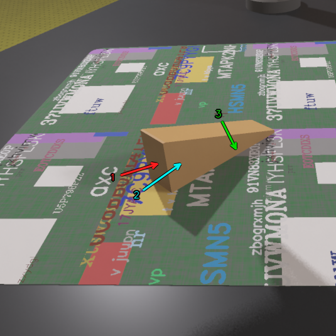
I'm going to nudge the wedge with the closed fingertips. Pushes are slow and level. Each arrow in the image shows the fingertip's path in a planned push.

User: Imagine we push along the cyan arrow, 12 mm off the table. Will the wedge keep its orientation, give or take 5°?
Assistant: Yes
